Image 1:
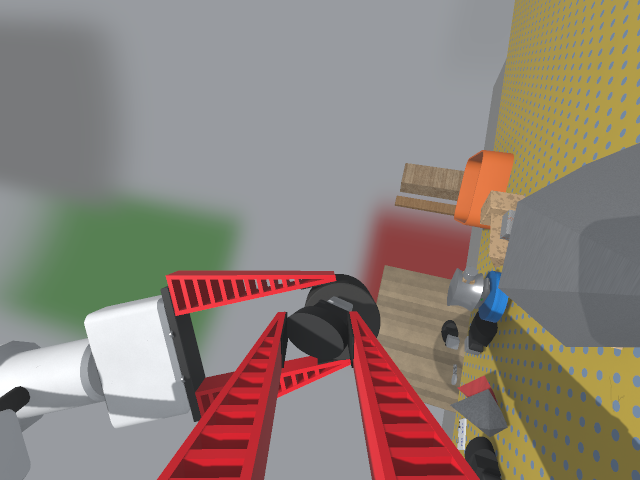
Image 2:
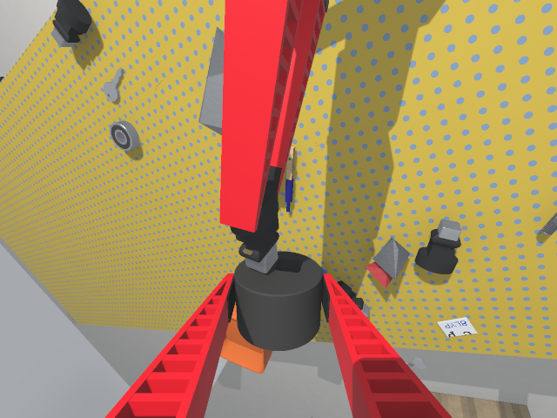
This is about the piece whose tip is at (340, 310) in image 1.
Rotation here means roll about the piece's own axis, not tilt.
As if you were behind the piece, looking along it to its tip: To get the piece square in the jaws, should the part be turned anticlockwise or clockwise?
Anticlockwise
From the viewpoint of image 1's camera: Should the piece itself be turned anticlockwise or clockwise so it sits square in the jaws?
Anticlockwise
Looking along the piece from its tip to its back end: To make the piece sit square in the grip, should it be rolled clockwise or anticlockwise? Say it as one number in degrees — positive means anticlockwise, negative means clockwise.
-19
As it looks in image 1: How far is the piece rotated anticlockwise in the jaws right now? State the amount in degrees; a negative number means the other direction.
-19
